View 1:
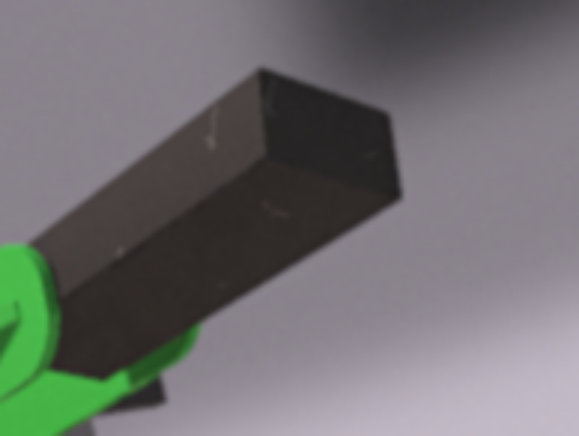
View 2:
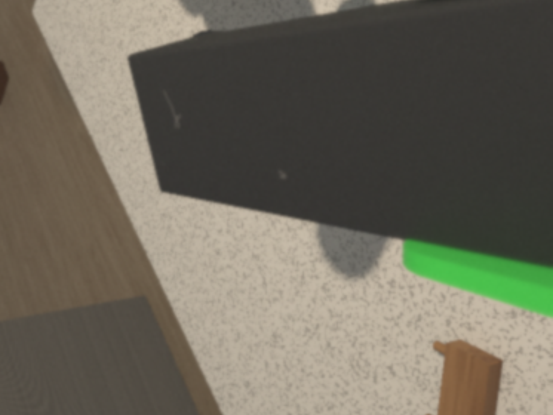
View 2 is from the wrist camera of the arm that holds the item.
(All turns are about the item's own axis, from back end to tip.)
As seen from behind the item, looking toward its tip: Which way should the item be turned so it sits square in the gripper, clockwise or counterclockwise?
clockwise

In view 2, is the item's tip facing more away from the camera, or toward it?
away

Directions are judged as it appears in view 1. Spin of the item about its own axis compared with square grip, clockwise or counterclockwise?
clockwise

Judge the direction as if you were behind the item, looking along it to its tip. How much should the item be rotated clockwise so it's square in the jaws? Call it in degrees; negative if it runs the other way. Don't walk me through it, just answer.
16

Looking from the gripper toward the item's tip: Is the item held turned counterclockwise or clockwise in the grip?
counterclockwise
